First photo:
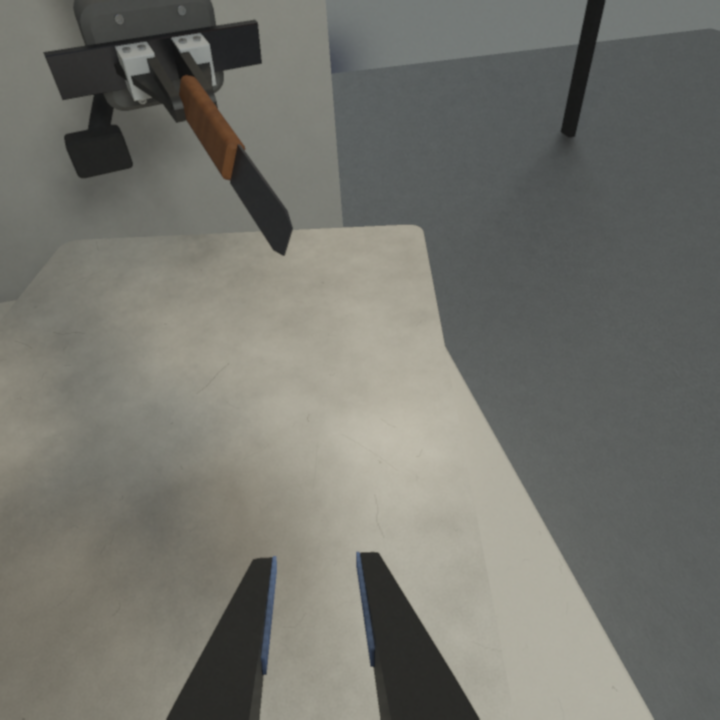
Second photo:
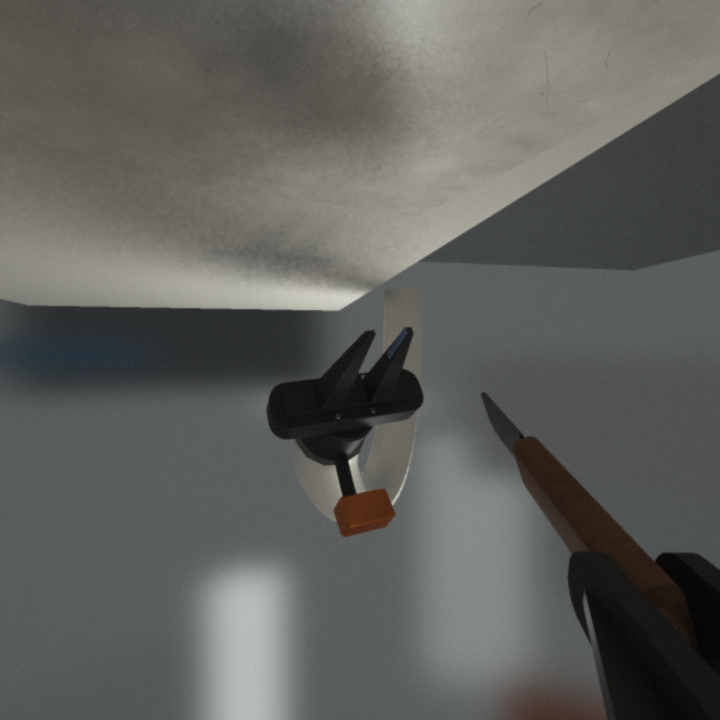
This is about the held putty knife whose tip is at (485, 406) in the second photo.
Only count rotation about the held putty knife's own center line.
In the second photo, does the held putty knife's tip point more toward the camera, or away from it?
away

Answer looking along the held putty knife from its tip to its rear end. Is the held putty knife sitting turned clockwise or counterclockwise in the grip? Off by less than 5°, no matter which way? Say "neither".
clockwise

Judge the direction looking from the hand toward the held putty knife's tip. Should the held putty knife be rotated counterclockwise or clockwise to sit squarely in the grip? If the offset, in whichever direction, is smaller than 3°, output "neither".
clockwise

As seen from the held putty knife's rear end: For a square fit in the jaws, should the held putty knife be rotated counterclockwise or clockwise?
clockwise

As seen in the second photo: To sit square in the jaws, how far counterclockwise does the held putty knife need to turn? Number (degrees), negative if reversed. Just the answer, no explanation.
-20
